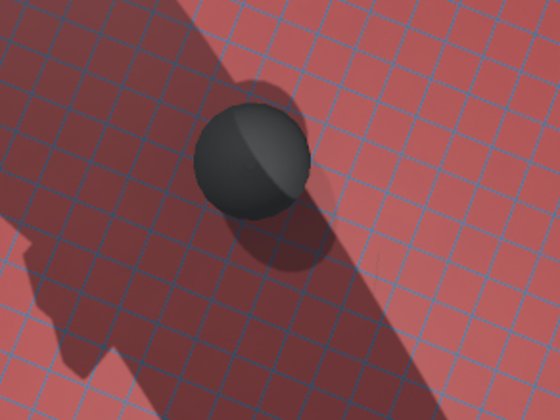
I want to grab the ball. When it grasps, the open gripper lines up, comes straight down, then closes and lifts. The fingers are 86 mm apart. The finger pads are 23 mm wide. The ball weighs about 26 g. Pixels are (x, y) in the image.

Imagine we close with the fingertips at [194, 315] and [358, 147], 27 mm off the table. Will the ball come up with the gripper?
No
